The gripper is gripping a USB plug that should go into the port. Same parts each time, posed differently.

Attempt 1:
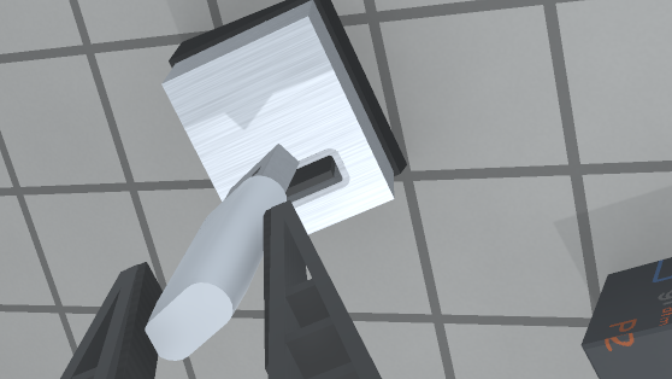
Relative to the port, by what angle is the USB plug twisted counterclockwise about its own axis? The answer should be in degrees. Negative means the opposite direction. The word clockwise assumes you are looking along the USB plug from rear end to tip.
21.8

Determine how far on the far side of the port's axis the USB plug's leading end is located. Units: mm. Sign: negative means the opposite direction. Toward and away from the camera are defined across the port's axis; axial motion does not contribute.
-5

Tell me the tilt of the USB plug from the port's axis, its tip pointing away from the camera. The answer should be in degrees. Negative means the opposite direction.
-10.4

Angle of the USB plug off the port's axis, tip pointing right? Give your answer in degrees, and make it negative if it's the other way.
6.7
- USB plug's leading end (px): (264, 175)
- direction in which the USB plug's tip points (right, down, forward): [0.26, -0.47, 0.85]

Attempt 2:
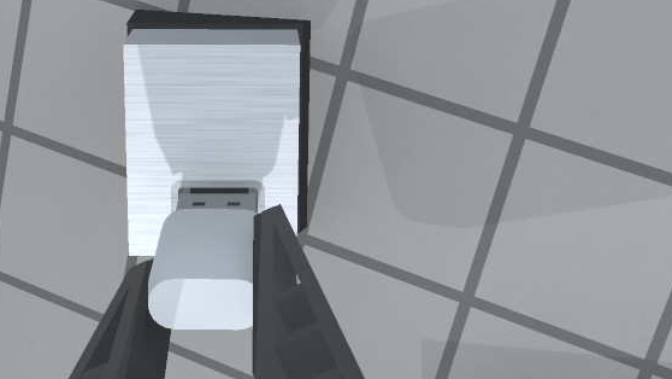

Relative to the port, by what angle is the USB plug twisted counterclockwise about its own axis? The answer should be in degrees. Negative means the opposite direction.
0.0

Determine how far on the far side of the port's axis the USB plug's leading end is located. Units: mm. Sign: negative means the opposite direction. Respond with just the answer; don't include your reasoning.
0

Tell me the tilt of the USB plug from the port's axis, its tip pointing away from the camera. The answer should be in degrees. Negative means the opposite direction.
0.2

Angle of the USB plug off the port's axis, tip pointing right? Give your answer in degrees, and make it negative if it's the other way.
0.3
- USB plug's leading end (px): (217, 206)
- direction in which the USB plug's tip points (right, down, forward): [0.02, -0.29, 0.96]

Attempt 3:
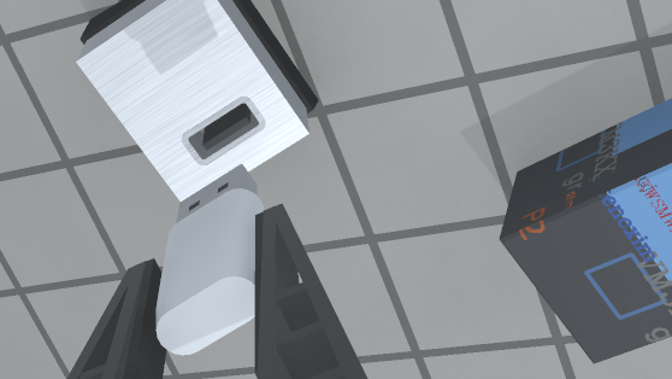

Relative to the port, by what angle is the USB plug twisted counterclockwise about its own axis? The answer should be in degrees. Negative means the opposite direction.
0.0

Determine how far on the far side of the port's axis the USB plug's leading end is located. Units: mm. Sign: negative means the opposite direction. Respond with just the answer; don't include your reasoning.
0

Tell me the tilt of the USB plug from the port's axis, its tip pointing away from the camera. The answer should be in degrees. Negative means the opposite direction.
0.1

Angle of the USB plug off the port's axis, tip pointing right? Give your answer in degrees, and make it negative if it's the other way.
-0.1
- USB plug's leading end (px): (218, 194)
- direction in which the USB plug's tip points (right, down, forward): [0.02, -0.38, 0.93]

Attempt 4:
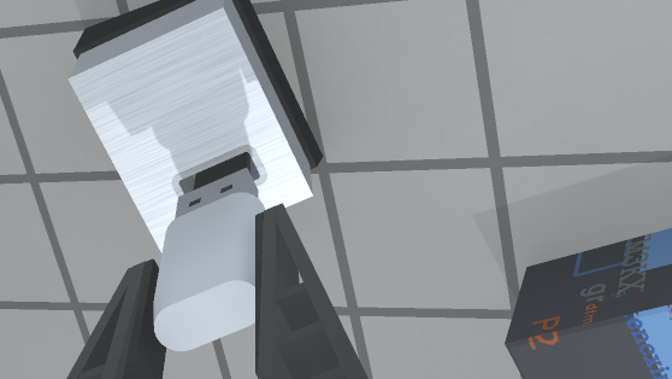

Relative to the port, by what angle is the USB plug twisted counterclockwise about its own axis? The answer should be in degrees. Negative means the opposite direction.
0.0

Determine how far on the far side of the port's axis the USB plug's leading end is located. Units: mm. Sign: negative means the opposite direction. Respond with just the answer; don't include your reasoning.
0

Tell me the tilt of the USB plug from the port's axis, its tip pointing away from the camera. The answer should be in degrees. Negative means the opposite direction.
0.0

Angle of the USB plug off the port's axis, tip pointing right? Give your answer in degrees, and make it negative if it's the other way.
0.0
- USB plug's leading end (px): (218, 194)
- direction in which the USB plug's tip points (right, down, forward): [0.02, -0.38, 0.93]
